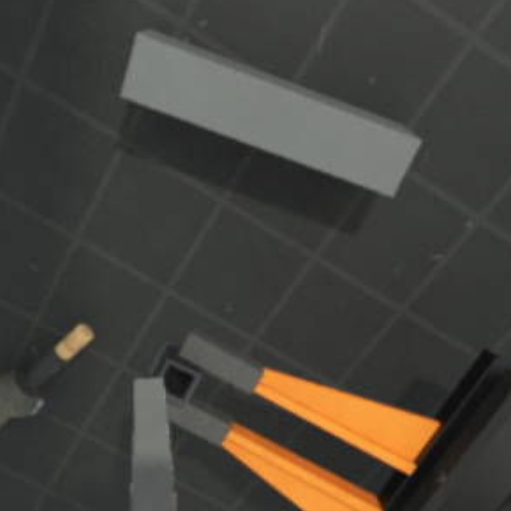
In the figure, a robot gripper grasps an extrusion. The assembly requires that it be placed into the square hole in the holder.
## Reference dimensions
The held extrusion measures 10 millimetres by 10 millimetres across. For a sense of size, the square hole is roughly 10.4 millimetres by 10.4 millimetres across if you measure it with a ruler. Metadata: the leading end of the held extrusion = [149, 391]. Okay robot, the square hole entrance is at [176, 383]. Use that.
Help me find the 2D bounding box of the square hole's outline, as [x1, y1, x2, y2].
[158, 365, 194, 400]

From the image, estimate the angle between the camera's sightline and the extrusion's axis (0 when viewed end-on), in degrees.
18.8 degrees

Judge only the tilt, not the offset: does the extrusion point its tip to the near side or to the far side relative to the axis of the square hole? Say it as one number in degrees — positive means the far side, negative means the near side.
+1.3

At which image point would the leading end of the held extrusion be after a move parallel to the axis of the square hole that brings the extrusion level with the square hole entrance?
[151, 374]

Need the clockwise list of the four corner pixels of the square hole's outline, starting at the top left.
[170, 365], [194, 377], [182, 400], [158, 388]

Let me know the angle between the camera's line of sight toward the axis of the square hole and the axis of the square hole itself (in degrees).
19.3 degrees

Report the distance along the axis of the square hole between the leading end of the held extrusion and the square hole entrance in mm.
19.6 mm

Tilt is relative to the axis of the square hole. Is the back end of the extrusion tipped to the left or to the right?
right

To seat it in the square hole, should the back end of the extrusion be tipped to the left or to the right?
left

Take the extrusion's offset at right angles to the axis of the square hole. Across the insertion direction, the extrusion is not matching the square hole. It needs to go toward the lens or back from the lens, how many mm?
Back from the lens, 3.2 mm.

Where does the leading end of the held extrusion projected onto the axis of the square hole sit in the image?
[176, 401]

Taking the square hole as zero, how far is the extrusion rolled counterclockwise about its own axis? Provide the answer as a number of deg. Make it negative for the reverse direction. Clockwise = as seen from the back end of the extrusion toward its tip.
+28.4

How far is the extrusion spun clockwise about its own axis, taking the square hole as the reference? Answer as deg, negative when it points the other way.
-28.4

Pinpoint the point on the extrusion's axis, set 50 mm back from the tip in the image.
[151, 449]
